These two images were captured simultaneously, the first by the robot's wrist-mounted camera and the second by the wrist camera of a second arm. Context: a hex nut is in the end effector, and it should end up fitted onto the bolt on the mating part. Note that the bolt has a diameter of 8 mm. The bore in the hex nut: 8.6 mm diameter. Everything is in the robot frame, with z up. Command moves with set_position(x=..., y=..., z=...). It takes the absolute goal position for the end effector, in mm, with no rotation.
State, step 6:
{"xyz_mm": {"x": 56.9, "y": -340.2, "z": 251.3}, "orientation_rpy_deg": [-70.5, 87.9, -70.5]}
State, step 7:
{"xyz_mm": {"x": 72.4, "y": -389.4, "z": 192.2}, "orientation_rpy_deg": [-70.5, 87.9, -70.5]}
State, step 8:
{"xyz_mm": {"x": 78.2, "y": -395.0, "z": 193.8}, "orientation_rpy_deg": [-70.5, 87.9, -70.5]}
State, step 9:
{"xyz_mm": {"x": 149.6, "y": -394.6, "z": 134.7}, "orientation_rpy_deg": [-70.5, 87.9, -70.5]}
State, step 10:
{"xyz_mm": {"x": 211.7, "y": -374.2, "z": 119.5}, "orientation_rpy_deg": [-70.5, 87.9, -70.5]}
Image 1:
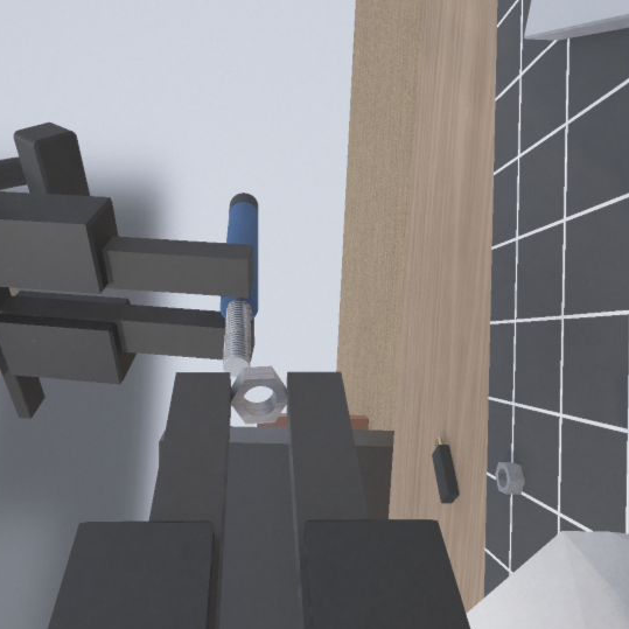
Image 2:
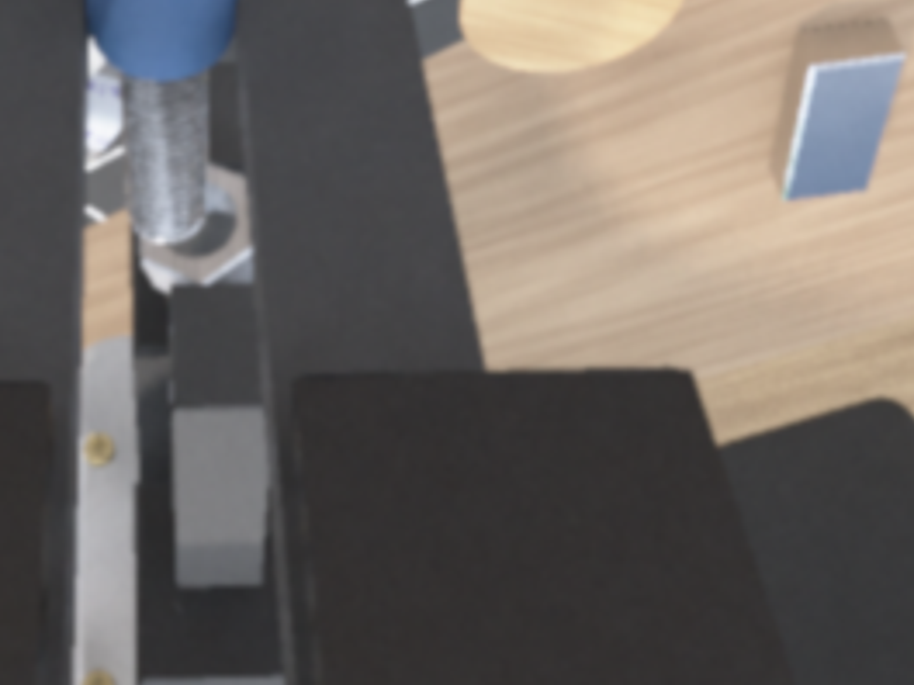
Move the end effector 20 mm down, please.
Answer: set_position(x=211.7, y=-374.2, z=99.5)

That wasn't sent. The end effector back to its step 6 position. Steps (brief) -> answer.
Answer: Now at {"x": 211.7, "y": -374.2, "z": 119.5}
Move by {"x": -154.8, "y": 34.0, "z": 131.8}
x: 211.7 - 154.8 = 56.9
y: -374.2 + 34.0 = -340.2
z: 119.5 + 131.8 = 251.3
Final answer: set_position(x=56.9, y=-340.2, z=251.3)

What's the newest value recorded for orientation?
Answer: [-70.5, 87.9, -70.5]
